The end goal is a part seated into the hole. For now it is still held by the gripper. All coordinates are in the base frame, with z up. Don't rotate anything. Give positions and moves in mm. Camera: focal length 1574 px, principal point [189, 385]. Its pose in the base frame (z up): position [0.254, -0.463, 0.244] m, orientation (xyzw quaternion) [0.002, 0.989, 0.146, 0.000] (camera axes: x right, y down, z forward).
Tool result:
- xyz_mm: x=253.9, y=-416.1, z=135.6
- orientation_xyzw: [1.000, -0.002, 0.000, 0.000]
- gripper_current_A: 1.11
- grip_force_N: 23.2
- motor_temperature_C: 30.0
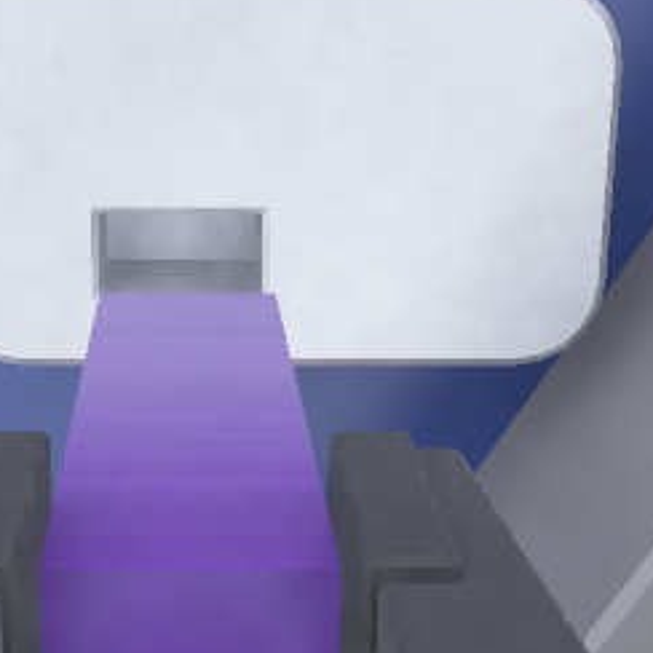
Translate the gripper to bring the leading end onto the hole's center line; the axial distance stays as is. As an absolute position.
x=254.9, y=-416.1, z=135.6
